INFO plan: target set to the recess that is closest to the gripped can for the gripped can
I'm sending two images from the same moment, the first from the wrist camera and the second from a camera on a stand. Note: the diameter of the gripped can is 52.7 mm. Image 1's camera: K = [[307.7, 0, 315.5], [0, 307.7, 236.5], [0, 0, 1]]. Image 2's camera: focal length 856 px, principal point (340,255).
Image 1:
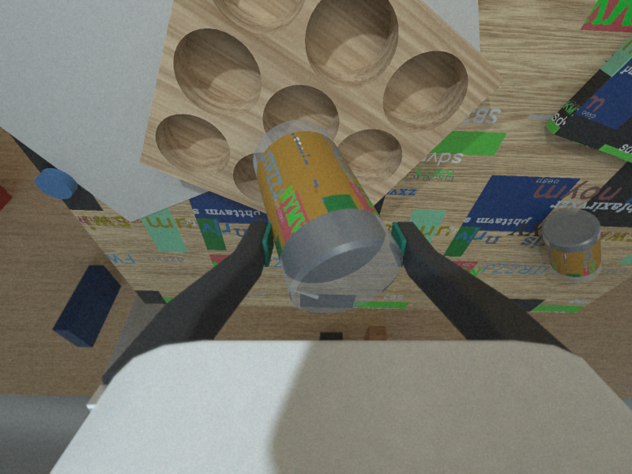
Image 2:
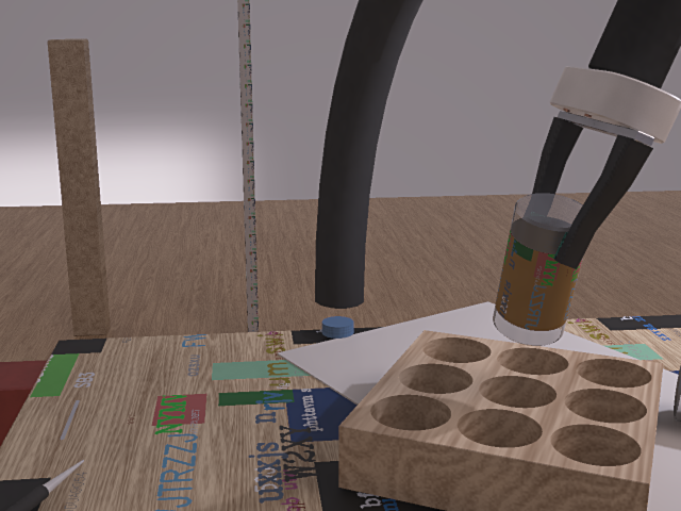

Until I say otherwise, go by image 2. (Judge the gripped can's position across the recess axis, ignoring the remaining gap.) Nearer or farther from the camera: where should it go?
nearer
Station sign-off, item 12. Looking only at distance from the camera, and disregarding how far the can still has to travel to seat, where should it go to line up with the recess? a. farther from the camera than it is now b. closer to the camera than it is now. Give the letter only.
b
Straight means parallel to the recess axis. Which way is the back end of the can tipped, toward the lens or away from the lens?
Toward the lens
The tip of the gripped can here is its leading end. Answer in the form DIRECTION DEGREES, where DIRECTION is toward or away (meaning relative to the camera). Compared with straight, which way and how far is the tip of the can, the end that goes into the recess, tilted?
away 15
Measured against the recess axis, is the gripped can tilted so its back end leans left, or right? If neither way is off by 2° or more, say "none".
right
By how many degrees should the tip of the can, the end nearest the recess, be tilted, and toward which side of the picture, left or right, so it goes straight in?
7° to the right
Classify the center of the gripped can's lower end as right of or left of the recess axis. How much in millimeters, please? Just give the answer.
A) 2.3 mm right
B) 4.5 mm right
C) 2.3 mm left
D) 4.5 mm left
B
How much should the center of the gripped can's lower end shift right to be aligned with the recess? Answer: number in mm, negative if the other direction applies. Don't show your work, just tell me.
-4.5
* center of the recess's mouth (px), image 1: (301,123)
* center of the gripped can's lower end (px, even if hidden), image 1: (294,157)
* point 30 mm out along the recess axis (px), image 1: (299,146)
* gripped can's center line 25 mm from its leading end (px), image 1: (304,181)
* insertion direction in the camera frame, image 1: [0.00, -0.77, 0.64]
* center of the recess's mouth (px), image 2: (517,391)
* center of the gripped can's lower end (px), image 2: (527,325)
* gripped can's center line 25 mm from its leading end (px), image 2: (533,298)
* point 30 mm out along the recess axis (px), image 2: (519,354)
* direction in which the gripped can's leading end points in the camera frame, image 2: [-0.07, 0.85, 0.53]
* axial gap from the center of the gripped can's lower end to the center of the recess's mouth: 51.3 mm
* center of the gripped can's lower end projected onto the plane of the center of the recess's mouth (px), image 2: (523,389)
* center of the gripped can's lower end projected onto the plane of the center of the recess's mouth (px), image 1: (297,116)
